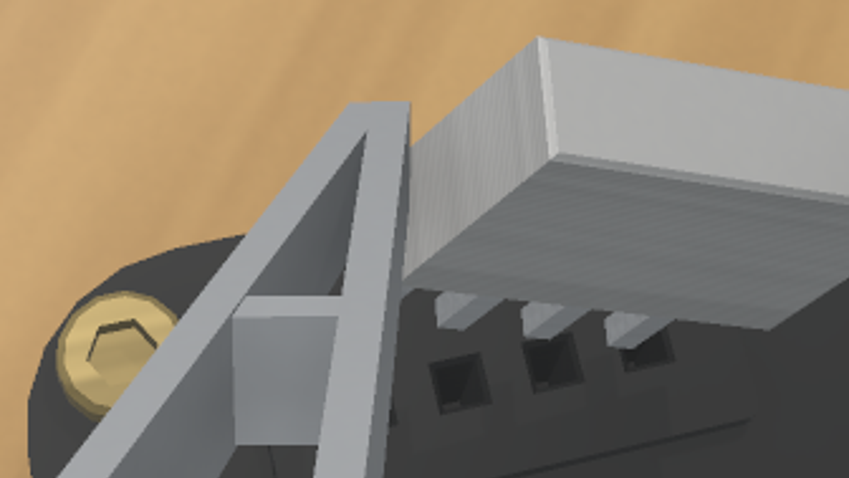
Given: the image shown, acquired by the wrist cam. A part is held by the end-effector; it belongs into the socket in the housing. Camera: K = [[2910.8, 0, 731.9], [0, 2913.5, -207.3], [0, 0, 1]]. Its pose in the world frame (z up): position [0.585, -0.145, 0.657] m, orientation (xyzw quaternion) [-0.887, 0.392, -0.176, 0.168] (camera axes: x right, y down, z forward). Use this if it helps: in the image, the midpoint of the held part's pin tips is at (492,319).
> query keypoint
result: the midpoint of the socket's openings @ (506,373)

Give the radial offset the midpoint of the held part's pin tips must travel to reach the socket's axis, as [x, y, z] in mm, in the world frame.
[-0.2, -1.9, 0.0]
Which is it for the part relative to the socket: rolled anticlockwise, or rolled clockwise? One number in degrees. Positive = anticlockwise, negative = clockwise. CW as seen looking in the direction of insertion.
-10.7
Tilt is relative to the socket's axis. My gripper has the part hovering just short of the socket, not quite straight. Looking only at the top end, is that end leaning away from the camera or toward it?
Away from the camera.
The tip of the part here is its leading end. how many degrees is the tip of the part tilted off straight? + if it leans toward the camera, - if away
+15.8°
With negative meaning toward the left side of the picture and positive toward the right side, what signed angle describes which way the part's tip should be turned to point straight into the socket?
+18.3°
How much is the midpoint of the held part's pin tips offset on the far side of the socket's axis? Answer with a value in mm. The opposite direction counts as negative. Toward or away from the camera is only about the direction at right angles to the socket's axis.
+0.9
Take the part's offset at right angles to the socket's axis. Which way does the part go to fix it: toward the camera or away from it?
Toward the camera, 0.9 mm.
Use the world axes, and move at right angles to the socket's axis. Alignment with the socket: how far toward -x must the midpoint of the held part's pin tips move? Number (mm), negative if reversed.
+0.2
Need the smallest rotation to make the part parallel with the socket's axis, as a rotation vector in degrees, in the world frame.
[-12, -21, 0]
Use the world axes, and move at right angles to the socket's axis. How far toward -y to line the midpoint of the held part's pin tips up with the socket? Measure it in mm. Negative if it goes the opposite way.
+1.9
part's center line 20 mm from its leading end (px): (699,163)
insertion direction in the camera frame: [-0.18, 0.44, 0.88]
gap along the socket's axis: 5.1 mm
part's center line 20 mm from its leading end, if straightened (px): (539,198)
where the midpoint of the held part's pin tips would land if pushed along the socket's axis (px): (482,346)
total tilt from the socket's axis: 24.0°
